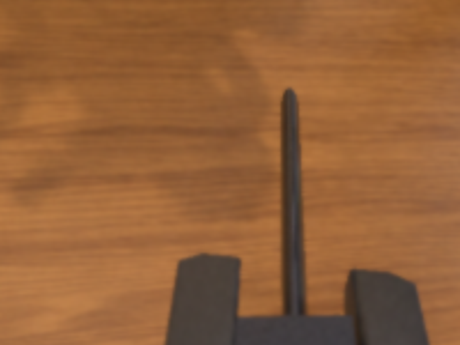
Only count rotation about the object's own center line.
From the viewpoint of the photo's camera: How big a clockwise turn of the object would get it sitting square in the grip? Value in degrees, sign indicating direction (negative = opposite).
10
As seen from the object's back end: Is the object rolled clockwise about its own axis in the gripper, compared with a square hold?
No
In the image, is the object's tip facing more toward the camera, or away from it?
Away
